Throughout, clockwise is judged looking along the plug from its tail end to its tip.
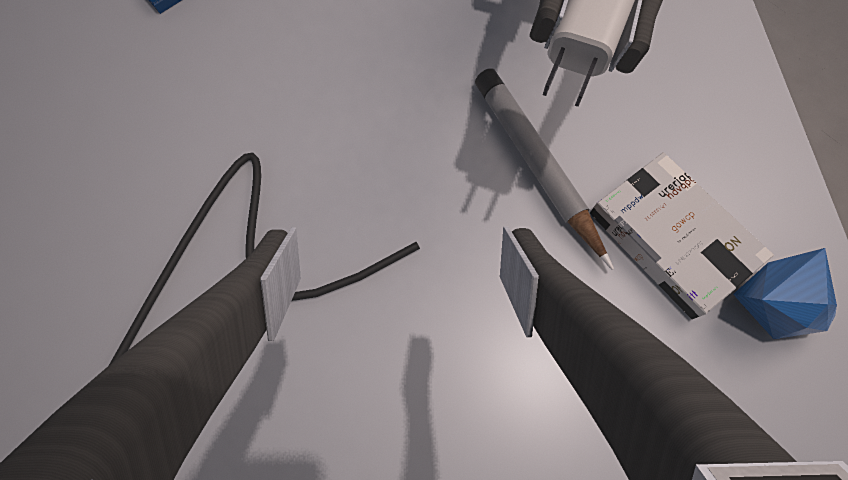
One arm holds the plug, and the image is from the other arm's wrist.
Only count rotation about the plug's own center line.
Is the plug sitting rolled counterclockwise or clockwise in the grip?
Clockwise
